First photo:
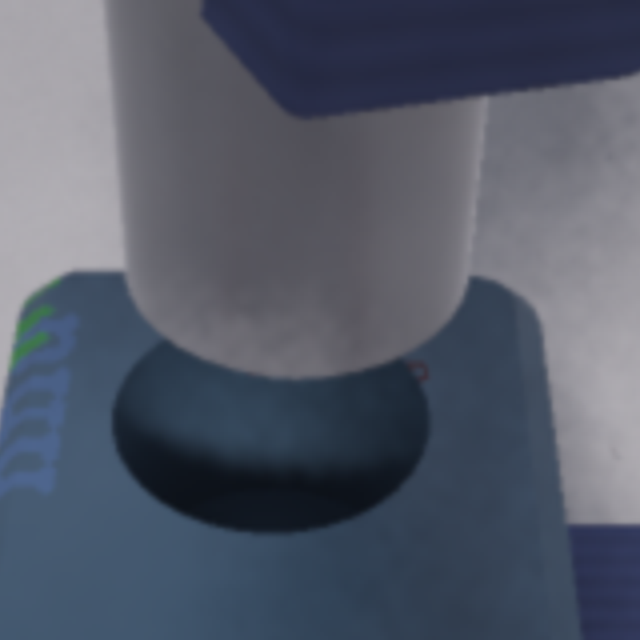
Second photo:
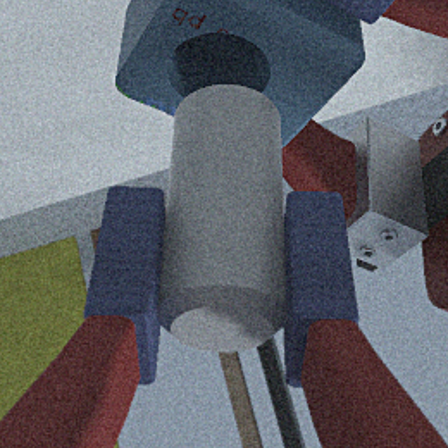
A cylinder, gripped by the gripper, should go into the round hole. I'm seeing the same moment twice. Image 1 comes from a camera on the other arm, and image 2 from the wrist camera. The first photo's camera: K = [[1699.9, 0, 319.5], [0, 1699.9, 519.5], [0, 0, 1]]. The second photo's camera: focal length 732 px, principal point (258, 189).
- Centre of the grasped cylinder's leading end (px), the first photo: (296, 289)
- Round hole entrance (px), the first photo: (271, 415)
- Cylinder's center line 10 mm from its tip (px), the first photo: (298, 132)
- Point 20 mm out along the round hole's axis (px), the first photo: (271, 129)
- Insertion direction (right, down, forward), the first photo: [-0.02, 0.67, 0.74]
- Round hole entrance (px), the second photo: (218, 72)
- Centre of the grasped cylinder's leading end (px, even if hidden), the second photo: (227, 114)
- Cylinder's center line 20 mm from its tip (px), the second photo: (225, 208)
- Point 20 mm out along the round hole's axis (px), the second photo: (215, 157)
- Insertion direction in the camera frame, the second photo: [-0.01, -0.79, 0.61]
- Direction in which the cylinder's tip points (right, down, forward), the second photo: [-0.01, -0.79, 0.61]
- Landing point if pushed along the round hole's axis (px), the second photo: (228, 70)
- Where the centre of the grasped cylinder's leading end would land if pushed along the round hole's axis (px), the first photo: (294, 431)
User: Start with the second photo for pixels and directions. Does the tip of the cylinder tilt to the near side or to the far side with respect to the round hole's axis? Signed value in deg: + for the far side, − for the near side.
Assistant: 0
